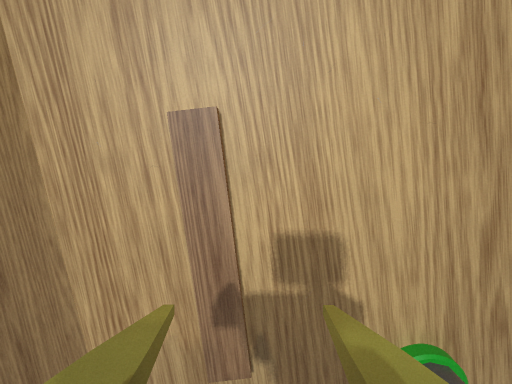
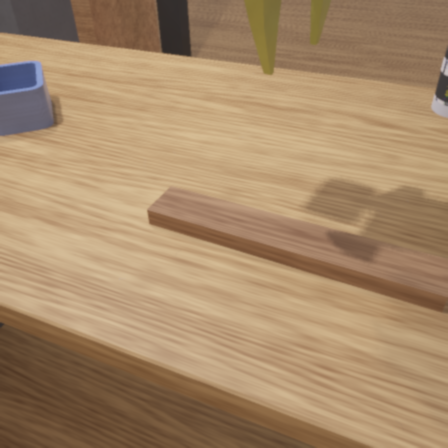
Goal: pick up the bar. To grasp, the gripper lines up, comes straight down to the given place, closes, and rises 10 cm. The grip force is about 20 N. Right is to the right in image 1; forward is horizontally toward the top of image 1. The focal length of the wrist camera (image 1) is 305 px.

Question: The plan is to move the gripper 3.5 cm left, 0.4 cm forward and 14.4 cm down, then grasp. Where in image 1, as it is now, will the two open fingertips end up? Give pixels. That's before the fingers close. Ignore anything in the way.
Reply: [175, 224] and [251, 225]

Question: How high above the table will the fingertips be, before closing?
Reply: 1.3 cm

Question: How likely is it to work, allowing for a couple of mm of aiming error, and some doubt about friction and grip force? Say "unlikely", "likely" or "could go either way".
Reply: likely
